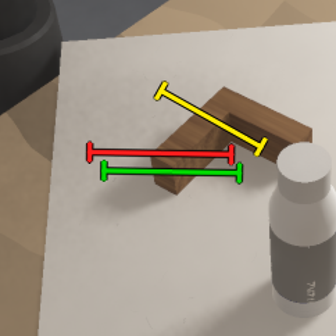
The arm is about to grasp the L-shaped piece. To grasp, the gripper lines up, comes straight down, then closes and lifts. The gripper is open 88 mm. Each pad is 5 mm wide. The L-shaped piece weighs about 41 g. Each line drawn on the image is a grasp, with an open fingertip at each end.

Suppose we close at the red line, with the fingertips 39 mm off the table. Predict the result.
The fingers miss it, and close on air.
